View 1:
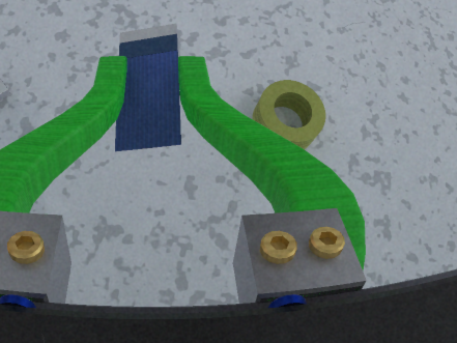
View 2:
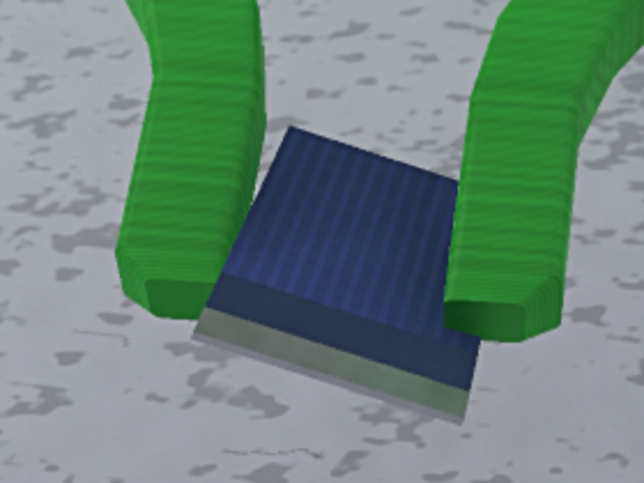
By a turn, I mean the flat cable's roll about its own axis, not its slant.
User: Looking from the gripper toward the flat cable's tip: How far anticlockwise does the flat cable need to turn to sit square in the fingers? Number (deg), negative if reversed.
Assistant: -15
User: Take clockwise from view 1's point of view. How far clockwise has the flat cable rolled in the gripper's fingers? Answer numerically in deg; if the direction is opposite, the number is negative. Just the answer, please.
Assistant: -15
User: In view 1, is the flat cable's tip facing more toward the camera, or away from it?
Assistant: away
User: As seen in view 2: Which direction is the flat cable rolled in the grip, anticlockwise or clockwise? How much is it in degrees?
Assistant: clockwise, 15°
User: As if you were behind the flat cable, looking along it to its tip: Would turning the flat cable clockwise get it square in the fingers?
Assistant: yes
